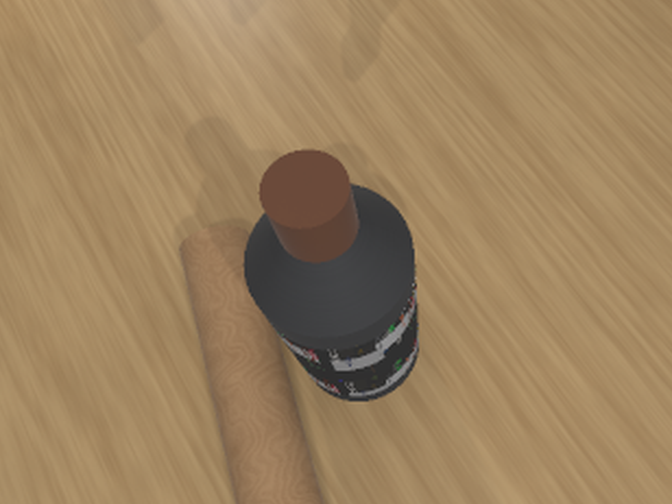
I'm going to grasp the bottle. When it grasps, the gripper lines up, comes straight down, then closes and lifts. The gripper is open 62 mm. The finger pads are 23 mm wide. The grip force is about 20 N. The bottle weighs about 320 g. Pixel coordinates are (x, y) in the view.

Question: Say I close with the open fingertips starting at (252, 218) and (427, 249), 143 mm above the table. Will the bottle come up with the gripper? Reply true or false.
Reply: true
